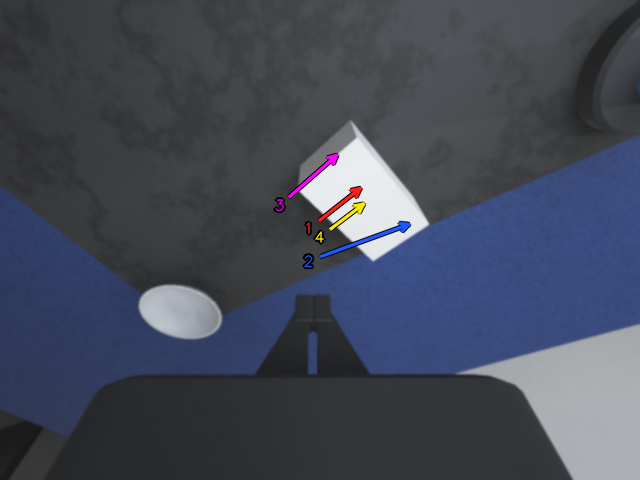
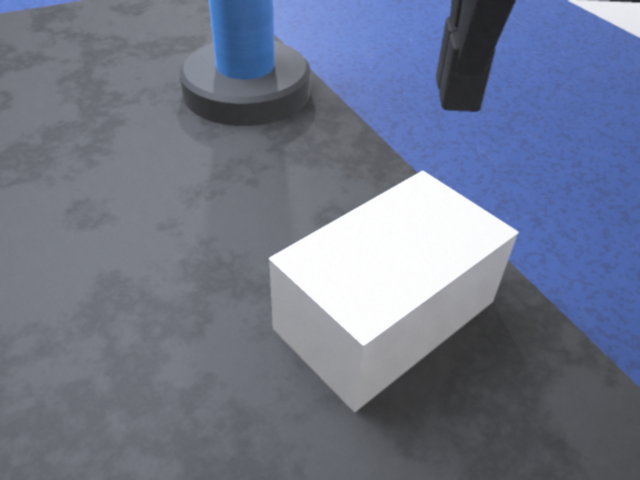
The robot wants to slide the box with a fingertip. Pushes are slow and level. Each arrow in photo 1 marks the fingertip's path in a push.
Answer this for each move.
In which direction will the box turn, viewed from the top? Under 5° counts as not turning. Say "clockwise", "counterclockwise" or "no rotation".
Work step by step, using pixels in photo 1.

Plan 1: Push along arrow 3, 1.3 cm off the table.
Center of mass: [362, 193]
Path: [289, 196] to [336, 155]
Looking along the push, its line passes 3.5 cm left of the center of mass.
Pushing on the left turns it clockwise.
Answer: clockwise
